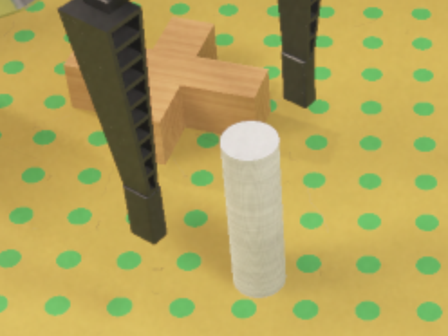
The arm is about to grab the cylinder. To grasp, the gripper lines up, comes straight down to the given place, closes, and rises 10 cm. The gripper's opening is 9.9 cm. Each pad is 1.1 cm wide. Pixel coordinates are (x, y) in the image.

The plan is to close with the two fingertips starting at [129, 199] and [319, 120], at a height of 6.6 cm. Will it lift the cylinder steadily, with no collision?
No
